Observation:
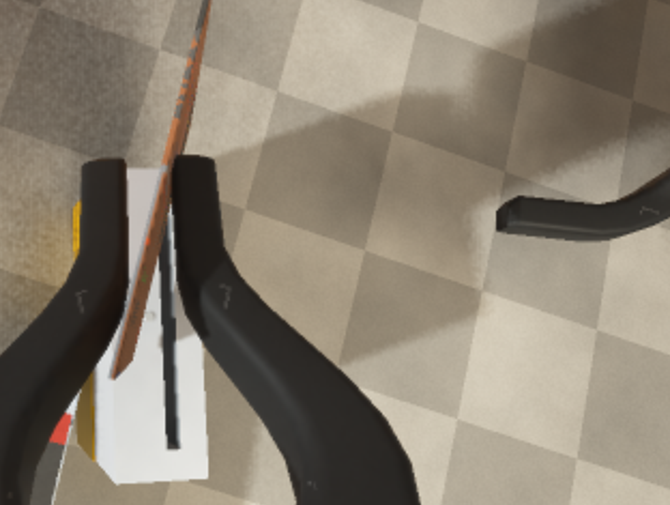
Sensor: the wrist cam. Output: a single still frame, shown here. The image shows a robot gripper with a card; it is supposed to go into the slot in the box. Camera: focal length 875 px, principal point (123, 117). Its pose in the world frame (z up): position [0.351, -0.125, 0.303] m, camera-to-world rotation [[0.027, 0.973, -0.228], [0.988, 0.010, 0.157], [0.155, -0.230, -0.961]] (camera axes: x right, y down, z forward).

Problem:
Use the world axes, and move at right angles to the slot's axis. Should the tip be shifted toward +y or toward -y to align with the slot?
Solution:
+y
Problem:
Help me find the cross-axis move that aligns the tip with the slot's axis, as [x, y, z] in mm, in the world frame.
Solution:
[16.9, 2.2, 0.0]
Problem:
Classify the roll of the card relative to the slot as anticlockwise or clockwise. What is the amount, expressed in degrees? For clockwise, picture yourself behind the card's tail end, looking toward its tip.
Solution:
16° clockwise
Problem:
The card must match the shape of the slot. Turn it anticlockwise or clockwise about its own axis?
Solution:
Anticlockwise
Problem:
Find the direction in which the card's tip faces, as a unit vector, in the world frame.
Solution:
[0.02, 0.19, -0.98]
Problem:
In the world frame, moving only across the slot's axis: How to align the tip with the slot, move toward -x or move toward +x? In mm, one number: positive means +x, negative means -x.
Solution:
16.9
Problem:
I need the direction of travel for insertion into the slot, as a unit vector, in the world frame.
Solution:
[0.00, 0.00, -1.00]
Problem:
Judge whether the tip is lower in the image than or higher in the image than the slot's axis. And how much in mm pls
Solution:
16.8 mm higher
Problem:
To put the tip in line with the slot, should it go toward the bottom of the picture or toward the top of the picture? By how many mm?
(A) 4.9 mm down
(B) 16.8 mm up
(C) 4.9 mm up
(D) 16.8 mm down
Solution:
D
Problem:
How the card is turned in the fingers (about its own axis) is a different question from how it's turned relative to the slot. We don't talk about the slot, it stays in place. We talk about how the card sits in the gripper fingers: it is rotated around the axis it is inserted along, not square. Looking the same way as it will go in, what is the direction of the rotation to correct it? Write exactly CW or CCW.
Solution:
CCW
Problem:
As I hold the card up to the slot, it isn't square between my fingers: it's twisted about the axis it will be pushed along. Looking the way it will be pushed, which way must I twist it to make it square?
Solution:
Counterclockwise
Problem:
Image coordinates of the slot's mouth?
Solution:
(168, 316)
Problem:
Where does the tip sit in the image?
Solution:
(160, 238)
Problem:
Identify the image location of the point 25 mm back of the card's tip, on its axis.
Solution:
(161, 224)
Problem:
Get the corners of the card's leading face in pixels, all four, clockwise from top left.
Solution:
(185, 128), (189, 129), (134, 354), (130, 353)
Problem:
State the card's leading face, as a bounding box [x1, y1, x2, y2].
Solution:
[130, 128, 189, 354]
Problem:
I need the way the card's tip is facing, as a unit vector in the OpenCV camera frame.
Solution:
[0.04, 0.24, 0.97]
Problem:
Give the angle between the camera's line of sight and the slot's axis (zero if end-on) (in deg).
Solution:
12
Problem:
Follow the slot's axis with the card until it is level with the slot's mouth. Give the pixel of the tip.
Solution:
(155, 240)
